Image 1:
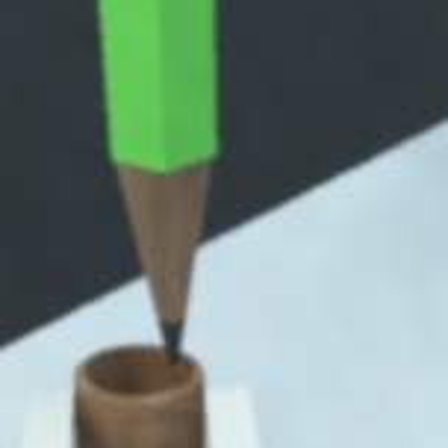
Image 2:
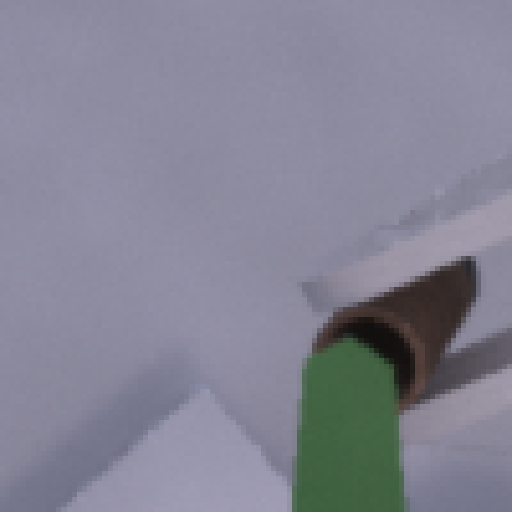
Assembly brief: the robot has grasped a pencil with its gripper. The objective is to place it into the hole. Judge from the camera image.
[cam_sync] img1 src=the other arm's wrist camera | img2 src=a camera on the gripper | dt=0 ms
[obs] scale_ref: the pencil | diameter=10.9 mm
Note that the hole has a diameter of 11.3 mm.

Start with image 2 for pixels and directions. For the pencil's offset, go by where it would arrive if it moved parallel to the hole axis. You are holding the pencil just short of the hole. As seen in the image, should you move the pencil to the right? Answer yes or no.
Yes
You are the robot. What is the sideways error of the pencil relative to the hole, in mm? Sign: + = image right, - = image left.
-2 mm
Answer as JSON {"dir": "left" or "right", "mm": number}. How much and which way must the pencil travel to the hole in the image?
{"dir": "right", "mm": 2}
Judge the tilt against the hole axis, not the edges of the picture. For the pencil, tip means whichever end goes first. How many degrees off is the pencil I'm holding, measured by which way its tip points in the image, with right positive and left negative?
-11°
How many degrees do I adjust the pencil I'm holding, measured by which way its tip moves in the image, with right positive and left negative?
11°
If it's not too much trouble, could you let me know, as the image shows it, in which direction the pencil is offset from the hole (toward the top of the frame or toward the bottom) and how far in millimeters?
Toward the top of the frame, 3 mm
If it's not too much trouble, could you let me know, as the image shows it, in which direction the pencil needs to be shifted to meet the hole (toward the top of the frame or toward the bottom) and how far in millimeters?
Toward the bottom of the frame, 3 mm
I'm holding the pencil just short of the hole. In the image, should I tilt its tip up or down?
Up
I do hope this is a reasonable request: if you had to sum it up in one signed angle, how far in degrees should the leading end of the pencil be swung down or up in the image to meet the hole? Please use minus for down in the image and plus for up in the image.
+3°
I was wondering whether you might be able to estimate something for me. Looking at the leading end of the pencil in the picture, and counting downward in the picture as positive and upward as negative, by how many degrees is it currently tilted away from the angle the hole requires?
+3°
